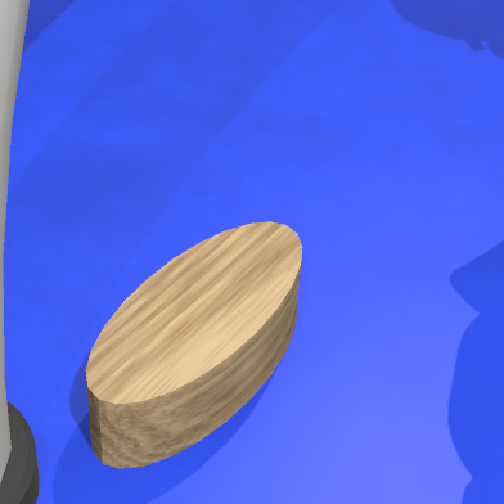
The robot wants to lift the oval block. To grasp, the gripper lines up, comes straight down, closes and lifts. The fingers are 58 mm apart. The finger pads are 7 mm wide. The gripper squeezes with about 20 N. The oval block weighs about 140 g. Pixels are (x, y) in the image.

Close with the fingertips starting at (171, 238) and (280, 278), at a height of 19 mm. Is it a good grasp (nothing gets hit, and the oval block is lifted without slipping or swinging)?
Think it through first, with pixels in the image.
Way in: a finger hits the oval block at (282, 250).
Answer: No.
